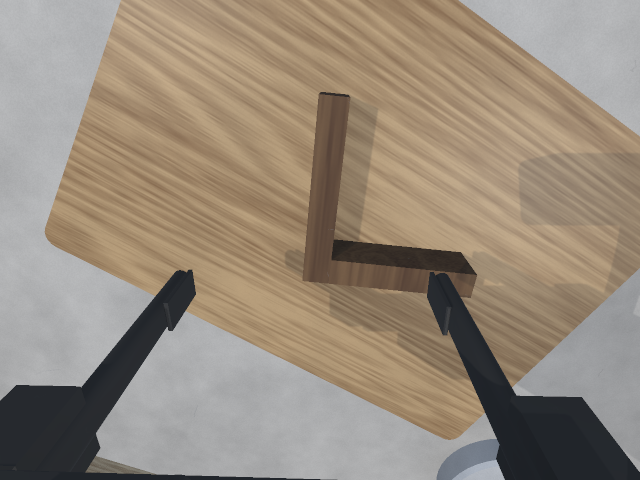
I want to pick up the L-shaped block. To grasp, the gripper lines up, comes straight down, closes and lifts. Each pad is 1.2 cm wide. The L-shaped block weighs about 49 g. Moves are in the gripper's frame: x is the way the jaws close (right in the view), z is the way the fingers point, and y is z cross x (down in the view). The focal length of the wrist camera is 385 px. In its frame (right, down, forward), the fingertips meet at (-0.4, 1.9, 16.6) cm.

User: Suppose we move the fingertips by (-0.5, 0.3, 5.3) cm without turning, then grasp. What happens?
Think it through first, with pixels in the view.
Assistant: Open fingertips: (217, 240) and (396, 242)
Their height above the table: 2.3 cm
Way in: clear.
The fingers overlap it by 0.7 cm from their tips.
Width at the pads: 1.5 cm
Once gripped, the pads press on it head-on.
Weight: about 49 g
Center of mass: (358, 226), 2.3 cm horizontally from the middle of where it's gripped
The pads can hold that.
Answer: It's held firmly, and lifts cleanly.

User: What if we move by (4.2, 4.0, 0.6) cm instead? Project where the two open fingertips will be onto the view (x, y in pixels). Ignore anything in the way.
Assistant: (294, 348) and (504, 352)
